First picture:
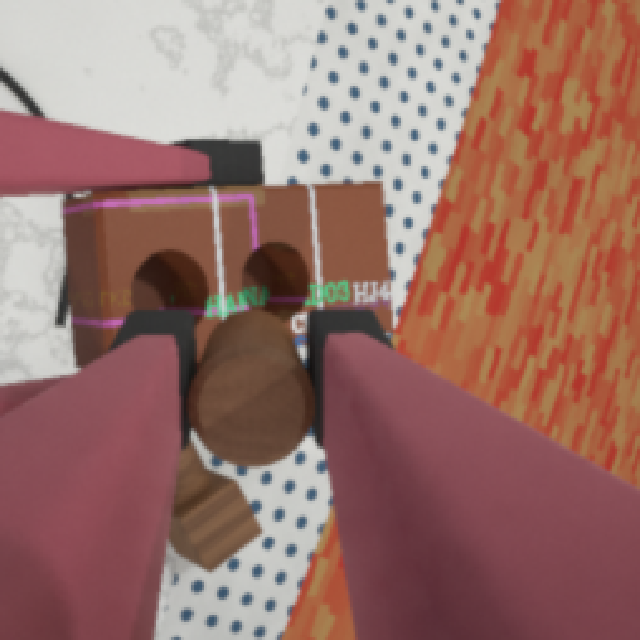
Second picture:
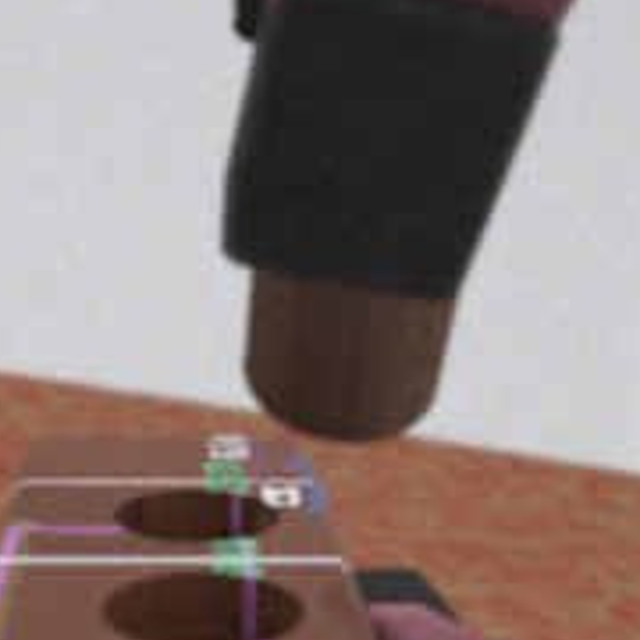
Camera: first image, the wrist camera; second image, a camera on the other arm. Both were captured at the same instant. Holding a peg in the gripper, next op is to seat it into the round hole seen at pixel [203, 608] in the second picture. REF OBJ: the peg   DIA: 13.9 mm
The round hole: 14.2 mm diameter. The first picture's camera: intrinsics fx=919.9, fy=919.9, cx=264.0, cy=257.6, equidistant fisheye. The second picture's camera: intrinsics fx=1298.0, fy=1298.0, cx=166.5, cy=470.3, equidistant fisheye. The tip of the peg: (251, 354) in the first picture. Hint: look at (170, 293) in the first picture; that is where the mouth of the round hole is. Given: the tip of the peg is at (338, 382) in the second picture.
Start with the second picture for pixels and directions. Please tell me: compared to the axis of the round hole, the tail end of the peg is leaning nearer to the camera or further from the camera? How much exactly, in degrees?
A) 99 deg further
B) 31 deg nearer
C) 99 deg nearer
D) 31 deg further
B

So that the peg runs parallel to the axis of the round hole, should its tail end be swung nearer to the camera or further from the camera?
further

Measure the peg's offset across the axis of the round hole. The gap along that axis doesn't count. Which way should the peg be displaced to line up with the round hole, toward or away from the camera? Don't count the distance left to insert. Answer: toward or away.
toward

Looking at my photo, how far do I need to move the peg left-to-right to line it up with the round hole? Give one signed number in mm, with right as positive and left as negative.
-9.1 mm

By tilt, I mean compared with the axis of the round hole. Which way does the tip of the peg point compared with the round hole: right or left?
Left

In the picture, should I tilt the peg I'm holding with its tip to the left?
No

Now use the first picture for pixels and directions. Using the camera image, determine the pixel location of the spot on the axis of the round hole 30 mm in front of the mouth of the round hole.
(271, 295)

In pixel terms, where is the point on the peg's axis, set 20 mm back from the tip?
(251, 377)

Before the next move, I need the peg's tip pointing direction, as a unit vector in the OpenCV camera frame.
[-0.02, -0.04, 1.00]

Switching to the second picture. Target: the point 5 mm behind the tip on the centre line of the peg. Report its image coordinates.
(347, 330)

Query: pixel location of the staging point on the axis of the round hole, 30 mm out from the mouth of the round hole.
(206, 171)

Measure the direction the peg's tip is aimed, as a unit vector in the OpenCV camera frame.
[-0.02, 0.66, 0.75]

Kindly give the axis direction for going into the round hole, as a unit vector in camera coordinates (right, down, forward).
[0.00, 0.96, 0.29]

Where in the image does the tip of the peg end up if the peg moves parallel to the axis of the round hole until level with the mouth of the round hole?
(331, 580)

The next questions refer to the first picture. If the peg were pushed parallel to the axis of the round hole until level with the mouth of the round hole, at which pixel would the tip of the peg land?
(203, 348)

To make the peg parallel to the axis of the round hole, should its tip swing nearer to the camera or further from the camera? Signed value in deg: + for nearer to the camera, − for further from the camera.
+31

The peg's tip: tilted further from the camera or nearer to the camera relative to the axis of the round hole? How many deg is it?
31 deg further
